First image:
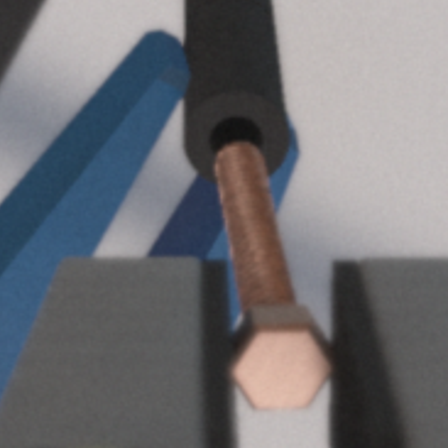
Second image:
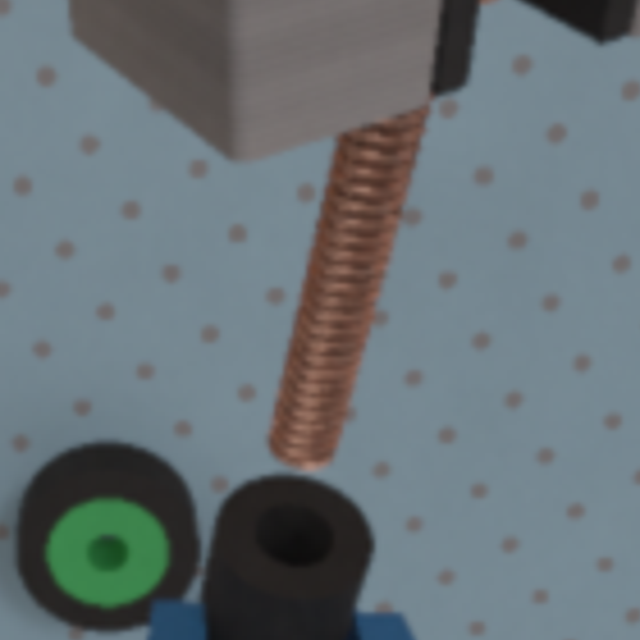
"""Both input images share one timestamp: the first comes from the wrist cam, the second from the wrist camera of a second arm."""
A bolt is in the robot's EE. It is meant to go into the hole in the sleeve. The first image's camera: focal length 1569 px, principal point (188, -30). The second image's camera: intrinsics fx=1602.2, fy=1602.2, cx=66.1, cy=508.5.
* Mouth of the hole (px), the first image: (236, 140)
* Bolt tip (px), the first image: (239, 162)
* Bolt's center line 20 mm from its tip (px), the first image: (264, 284)
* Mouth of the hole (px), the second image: (294, 534)
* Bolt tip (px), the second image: (300, 448)
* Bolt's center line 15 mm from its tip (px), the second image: (357, 225)
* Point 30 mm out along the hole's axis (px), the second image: (409, 107)
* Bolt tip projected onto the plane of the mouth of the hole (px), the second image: (282, 518)
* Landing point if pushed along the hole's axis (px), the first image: (236, 127)

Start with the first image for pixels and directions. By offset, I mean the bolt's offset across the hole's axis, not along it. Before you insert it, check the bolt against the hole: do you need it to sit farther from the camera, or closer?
Farther

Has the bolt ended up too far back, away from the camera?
No

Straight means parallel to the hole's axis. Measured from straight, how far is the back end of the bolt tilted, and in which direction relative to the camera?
3.4°, toward the camera

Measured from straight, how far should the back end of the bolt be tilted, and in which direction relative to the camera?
3.4°, away from the camera

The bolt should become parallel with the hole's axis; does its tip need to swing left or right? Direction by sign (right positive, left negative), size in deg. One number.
3.6

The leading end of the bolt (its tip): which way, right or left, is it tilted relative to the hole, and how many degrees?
Left, 3.6°
